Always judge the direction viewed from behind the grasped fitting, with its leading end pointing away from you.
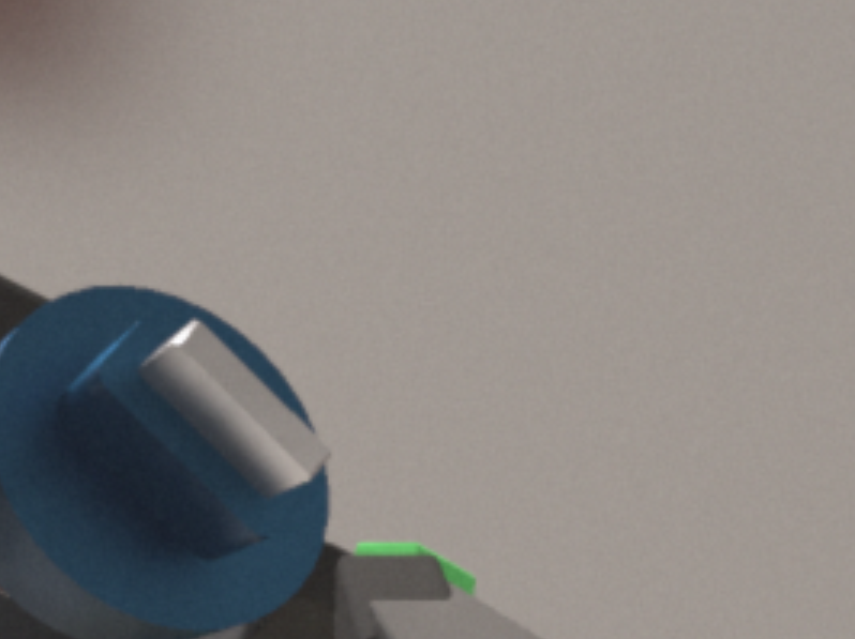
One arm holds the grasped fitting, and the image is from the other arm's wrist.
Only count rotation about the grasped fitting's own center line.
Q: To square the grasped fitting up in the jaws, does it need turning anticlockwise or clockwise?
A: Clockwise
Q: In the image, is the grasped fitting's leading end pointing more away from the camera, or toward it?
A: Toward
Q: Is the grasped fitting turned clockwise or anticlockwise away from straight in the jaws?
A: Anticlockwise
